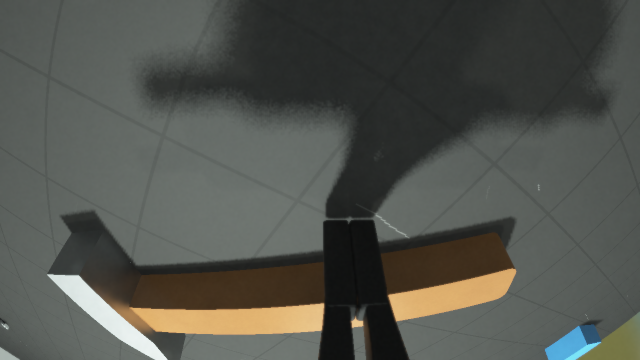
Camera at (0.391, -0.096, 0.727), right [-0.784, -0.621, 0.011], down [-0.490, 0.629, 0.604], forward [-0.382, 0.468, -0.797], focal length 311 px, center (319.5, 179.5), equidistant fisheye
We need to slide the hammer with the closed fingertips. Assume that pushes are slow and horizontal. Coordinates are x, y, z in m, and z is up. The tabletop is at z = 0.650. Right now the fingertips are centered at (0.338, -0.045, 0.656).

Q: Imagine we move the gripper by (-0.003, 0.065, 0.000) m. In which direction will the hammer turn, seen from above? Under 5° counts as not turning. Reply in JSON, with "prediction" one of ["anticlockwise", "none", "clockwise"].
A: {"prediction": "clockwise"}
